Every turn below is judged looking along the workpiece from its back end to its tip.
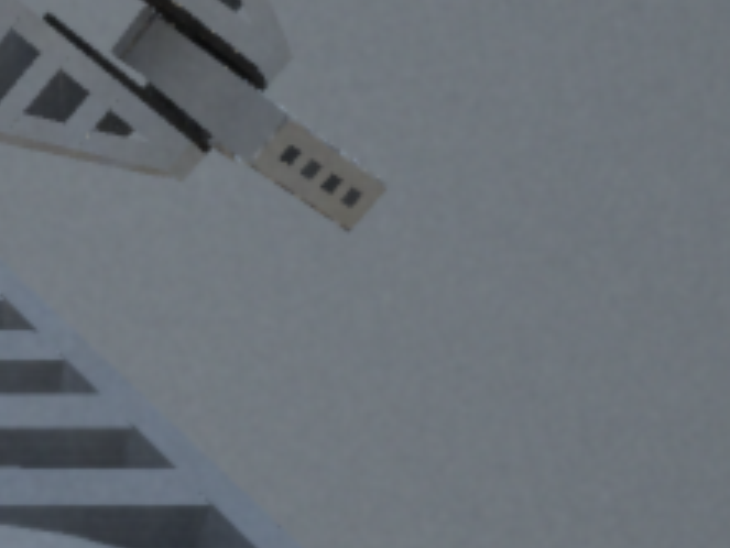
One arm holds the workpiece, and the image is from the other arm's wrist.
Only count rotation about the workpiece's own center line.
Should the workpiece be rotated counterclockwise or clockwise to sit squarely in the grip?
counterclockwise
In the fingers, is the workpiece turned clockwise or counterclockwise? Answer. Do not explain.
clockwise
